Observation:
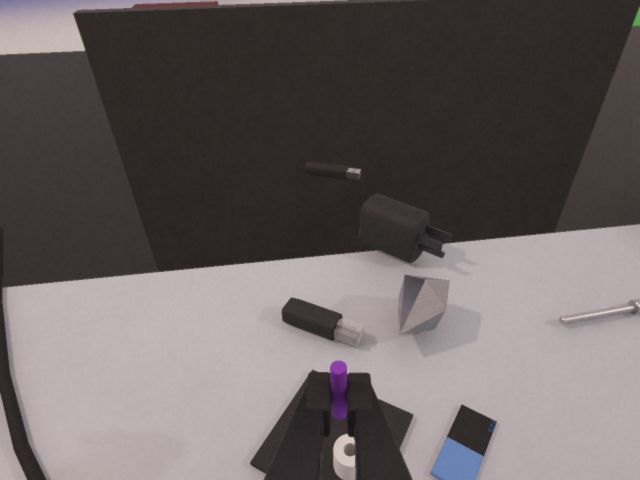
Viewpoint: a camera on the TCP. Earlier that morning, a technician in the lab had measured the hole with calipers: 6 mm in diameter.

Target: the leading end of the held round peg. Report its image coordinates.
(339, 412)
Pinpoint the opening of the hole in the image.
(350, 449)
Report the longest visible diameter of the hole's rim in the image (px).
14 px
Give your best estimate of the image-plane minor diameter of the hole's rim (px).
13 px
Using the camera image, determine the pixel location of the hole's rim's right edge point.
(357, 450)
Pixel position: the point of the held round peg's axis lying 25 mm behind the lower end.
(338, 374)
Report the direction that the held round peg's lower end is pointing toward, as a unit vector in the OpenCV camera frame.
[0.03, 0.77, 0.64]
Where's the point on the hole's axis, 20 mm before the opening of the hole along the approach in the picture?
(351, 425)
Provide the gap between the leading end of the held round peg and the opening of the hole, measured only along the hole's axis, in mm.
33 mm
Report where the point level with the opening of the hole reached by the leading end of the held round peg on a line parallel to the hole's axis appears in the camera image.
(339, 454)
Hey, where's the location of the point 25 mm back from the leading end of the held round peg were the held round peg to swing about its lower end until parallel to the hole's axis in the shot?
(339, 373)
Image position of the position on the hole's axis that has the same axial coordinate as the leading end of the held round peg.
(351, 407)
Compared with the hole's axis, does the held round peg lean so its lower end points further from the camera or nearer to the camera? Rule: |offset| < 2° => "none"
none
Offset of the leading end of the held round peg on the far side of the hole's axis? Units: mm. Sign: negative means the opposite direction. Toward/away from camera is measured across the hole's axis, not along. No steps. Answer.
-3
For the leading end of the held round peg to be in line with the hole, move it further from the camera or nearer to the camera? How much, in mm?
further, 3 mm
